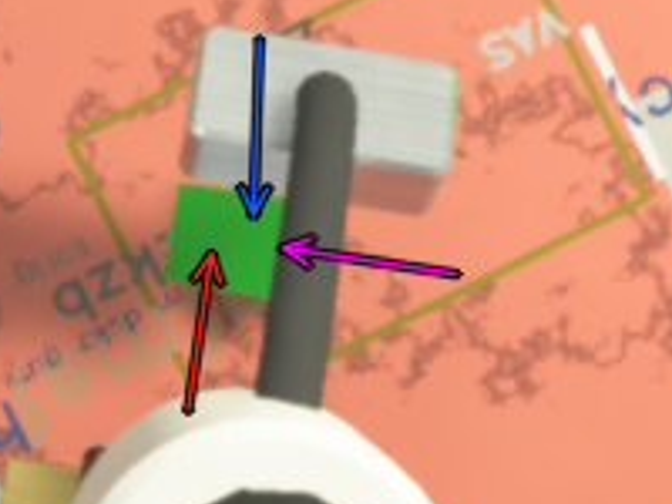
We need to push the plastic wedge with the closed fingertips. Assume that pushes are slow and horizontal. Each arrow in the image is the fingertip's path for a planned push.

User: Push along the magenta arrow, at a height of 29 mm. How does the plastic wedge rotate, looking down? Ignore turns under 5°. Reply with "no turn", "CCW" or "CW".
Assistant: no turn
